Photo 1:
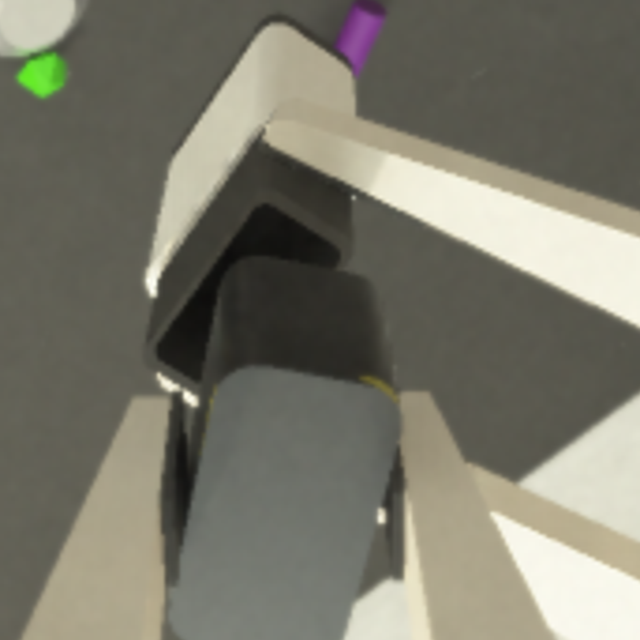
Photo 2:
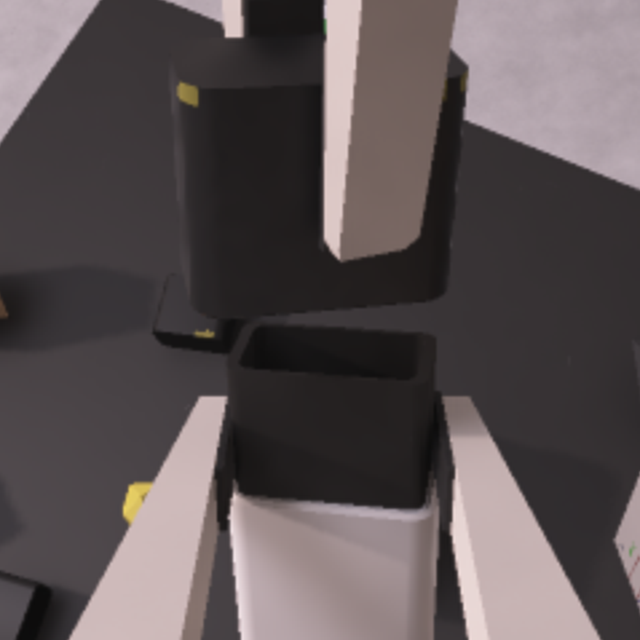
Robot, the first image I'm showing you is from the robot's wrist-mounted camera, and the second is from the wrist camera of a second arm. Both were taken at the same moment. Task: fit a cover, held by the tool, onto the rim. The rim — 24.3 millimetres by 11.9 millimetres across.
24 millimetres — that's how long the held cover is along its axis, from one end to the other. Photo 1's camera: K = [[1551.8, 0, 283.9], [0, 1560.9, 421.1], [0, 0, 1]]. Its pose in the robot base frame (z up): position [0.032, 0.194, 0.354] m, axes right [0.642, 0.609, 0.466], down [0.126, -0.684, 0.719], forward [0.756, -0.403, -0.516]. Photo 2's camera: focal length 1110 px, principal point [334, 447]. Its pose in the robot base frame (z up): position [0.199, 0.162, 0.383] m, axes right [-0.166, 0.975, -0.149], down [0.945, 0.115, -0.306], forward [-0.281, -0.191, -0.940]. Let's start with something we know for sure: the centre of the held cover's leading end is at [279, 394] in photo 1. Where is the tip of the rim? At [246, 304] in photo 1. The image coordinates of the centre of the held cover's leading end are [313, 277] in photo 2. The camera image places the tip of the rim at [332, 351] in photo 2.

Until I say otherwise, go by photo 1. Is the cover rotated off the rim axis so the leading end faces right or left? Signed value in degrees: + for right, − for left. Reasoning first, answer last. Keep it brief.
Leading end at [279, 394]
20 mm back along its center line: [281, 499]
If it were straight, that would be at [275, 506]
The difference has a component of 5.2 px right
At about 11.51 px/mm, that's 5.2 / 11.51 = 0.5 mm
Its back end leans asin(0.5 / 20) = 1° that way, so its leading end points left
Answer: -1

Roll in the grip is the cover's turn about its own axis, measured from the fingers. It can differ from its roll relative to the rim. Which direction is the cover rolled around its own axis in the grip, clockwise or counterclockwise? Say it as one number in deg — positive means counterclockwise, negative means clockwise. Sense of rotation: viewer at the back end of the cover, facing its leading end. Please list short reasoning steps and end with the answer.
Across its leading end, its midline runs from [200, 380] to [357, 409]
Square in the fingers, that would run from [199, 396] to [359, 393]
So it's rolled about 13° clockwise
Answer: -13

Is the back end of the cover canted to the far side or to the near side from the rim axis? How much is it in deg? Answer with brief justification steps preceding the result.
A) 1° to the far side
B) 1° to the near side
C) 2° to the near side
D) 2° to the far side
If it were straight, the cover would be seen about 29° from end-on
It's seen about 27° from end-on
Its back end leans 29 - 27 = 2° to the near side, so its leading end points to the far side
Answer: C

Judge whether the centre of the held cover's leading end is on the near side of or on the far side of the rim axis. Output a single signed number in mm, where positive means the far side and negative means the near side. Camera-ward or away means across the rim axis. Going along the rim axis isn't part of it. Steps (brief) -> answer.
Photo 1: leading end at [279, 394], rim at [246, 304]
Photo 2: leading end at [313, 277], rim at [332, 351]
Let g be the gap along the axis, d the offset away from photo 1's camera, and s the offset to the right in photo 1
s ≈ 3.9 mm
In photo 1 it looks 8.5 mm out along the axis: 0.43 g + 0.9 d - 0.02 s = 8.5
In photo 2 it looks 8.1 mm out along the axis: 0.86 g - 0.18 d - 0.48 s = 8.1
Solving: g = 12.4 mm, d = 3.6 mm
Answer: 3.6

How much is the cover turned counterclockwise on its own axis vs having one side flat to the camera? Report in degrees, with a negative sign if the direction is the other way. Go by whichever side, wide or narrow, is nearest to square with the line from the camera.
-13

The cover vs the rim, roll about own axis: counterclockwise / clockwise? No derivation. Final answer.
Counterclockwise

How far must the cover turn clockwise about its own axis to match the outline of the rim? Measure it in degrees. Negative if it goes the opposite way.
22

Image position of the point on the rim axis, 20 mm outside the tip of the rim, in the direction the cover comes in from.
[238, 398]

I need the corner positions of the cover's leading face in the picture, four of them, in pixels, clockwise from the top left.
[228, 247], [391, 279], [326, 528], [175, 501]

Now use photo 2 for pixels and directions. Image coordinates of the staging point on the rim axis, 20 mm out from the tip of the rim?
[329, 194]

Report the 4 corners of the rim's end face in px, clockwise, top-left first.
[246, 320], [438, 333], [428, 385], [222, 369]

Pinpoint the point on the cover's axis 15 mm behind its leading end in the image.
[315, 146]

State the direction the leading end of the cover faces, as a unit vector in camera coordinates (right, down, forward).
[-0.03, 0.81, 0.59]

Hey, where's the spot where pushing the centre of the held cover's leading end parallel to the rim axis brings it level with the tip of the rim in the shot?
[316, 373]

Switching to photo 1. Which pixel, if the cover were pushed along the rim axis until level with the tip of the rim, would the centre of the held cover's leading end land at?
[281, 337]

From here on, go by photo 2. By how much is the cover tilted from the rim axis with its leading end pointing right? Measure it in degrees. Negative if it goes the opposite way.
-2

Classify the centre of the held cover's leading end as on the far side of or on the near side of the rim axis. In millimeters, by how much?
4.9 mm to the near side

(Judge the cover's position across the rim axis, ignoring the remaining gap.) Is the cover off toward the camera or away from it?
toward

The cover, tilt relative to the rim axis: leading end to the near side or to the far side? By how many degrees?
0°

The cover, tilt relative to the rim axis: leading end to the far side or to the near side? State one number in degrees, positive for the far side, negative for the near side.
0
